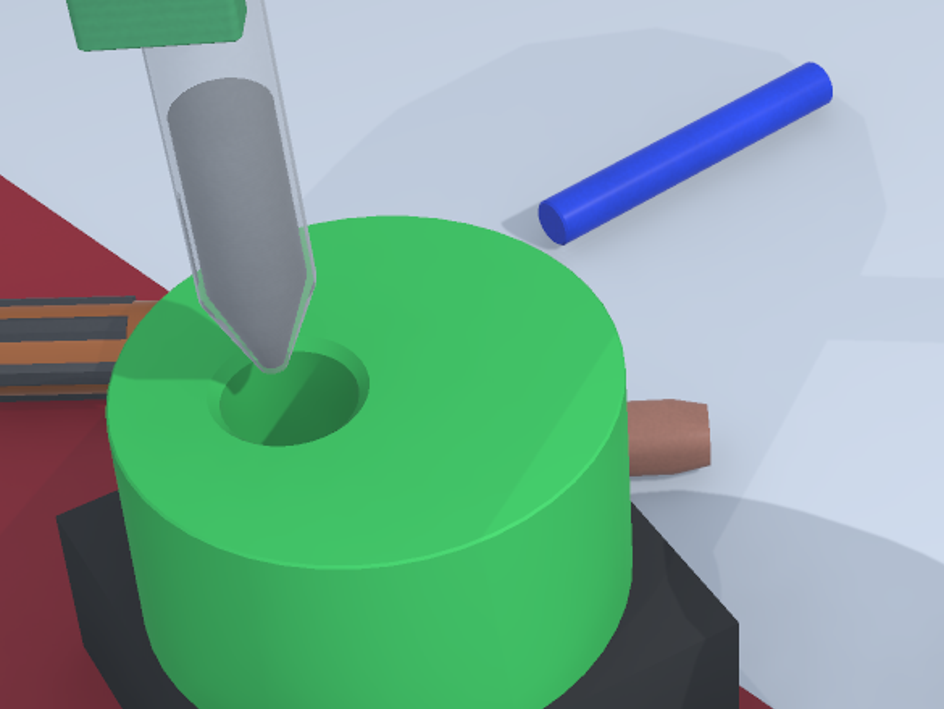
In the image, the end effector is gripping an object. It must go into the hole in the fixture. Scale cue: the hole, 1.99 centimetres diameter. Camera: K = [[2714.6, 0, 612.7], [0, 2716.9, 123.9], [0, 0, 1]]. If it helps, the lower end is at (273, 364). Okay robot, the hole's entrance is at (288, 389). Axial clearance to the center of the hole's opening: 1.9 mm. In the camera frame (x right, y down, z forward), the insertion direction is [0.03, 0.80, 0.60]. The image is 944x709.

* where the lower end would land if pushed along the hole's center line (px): (274, 374)
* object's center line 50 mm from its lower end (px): (215, 83)
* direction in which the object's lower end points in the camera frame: [0.08, 0.79, 0.61]
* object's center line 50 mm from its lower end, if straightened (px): (233, 81)
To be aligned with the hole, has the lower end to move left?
no
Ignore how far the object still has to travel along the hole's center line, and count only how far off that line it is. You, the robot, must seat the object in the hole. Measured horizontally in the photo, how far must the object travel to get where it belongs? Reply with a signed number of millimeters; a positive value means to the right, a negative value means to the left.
+2 mm
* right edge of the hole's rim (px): (357, 379)
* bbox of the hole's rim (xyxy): [218, 343, 357, 438]
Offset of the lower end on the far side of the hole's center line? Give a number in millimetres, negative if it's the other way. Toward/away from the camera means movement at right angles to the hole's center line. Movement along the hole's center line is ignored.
4
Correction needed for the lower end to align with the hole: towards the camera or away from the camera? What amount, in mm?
towards, 4 mm
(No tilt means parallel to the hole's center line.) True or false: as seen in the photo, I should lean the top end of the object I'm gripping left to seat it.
False
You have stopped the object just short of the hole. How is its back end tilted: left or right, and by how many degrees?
Left, 2.8°
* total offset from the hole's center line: 4 mm
